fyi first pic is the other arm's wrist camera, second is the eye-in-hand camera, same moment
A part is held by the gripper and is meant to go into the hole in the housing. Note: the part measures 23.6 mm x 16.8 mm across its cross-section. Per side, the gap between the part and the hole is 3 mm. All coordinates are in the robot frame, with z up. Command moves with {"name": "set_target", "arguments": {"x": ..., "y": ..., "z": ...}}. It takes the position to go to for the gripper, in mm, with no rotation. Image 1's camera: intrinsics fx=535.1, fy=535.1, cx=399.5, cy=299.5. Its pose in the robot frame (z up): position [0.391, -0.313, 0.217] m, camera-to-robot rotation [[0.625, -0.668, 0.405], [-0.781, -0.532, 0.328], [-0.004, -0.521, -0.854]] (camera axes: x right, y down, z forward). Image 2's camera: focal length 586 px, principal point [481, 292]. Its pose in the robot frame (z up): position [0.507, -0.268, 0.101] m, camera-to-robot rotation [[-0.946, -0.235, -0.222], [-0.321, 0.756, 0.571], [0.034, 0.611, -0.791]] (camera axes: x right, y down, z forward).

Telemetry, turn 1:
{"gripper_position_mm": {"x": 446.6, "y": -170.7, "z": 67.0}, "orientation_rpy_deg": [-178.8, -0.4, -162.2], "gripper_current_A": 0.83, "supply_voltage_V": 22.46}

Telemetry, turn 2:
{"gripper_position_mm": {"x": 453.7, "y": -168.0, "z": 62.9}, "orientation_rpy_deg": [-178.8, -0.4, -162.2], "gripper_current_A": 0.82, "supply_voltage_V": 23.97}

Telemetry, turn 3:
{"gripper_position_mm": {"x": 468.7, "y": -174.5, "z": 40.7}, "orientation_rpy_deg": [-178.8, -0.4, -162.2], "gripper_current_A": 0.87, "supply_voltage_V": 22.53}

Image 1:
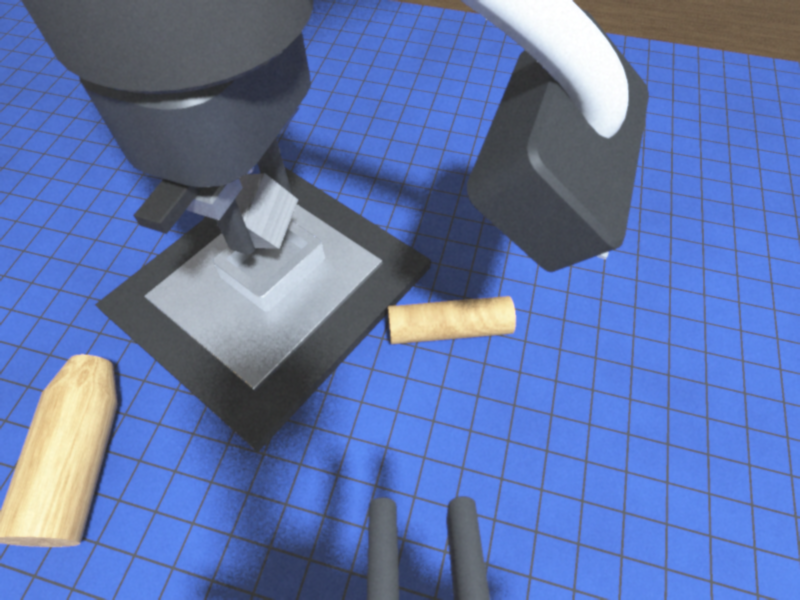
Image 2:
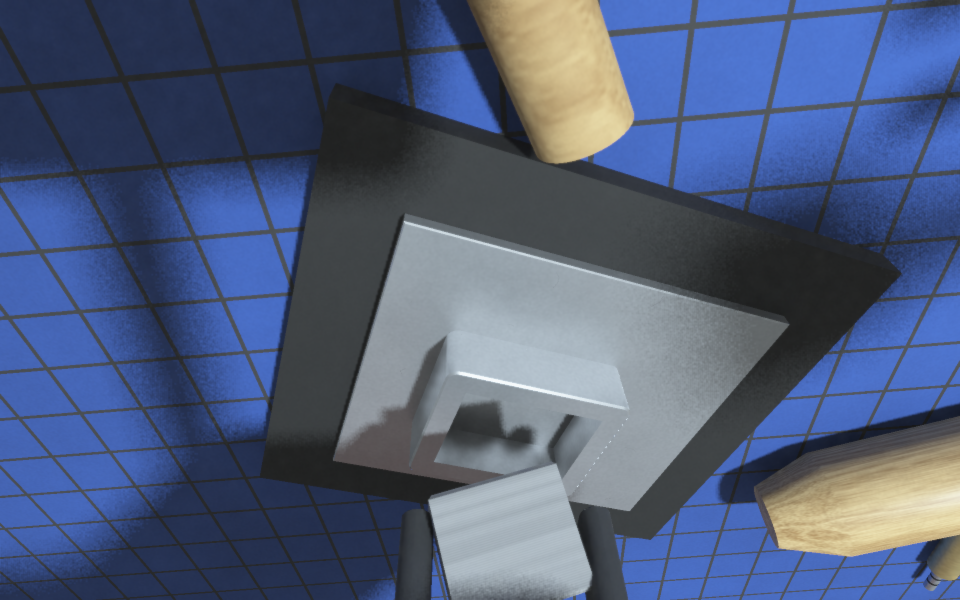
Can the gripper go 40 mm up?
{"name": "set_target", "arguments": {"x": 468.7, "y": -174.5, "z": 80.7}}
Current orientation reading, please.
[-178.8, -0.4, -162.2]
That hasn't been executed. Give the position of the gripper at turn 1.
{"x": 446.6, "y": -170.7, "z": 67.0}
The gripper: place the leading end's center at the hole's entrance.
{"name": "set_target", "arguments": {"x": 461.3, "y": -172.8, "z": 28.0}}
